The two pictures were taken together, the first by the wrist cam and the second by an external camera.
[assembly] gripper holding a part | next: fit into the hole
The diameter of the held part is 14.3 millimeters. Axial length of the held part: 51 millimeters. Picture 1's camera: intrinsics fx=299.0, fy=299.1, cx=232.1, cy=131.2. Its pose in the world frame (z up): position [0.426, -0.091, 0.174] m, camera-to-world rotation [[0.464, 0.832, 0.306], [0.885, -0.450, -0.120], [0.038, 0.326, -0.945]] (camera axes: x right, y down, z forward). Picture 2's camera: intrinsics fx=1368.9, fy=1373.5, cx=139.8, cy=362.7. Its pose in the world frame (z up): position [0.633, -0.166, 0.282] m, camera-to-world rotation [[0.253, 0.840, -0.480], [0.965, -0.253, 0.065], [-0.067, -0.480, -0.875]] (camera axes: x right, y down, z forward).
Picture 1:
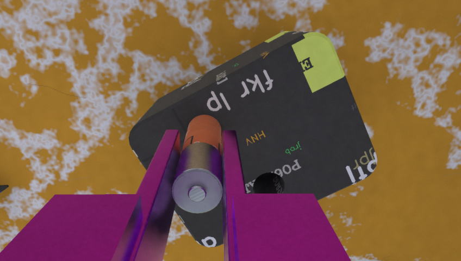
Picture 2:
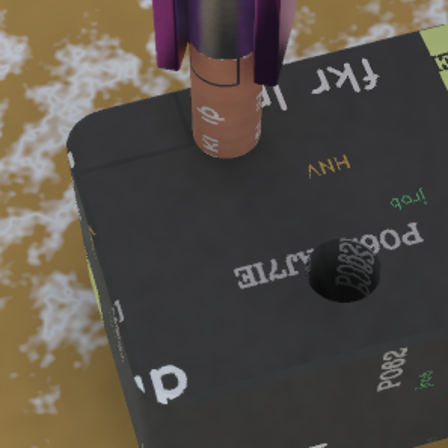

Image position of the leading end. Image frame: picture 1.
(204, 130)

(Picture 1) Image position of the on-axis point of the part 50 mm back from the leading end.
(197, 192)

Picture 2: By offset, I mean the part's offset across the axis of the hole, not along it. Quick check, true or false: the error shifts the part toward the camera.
False

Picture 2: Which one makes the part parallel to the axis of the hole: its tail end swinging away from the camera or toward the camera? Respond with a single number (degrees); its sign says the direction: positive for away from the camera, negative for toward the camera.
1.1

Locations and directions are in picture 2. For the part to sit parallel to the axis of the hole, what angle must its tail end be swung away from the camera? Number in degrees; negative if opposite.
1.1

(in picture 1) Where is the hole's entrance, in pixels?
(268, 186)

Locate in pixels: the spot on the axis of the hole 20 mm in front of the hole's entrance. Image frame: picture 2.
(350, 211)

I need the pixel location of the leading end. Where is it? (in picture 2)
(226, 131)

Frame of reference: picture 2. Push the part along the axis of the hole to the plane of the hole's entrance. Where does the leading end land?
(226, 135)

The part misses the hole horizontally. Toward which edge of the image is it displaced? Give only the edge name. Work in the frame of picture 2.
left

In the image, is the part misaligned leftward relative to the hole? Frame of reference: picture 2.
Yes

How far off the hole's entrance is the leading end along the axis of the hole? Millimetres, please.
1.2 mm

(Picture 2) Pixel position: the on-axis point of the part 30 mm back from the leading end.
(226, 35)

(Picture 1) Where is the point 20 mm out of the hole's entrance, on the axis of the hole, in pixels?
(276, 211)

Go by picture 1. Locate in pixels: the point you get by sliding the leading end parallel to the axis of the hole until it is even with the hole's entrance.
(204, 129)

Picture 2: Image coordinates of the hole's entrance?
(343, 270)

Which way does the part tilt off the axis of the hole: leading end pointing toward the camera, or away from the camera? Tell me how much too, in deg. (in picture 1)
Toward, 1.1°

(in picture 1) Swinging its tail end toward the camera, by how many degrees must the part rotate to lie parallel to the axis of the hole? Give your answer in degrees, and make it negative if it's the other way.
1.1
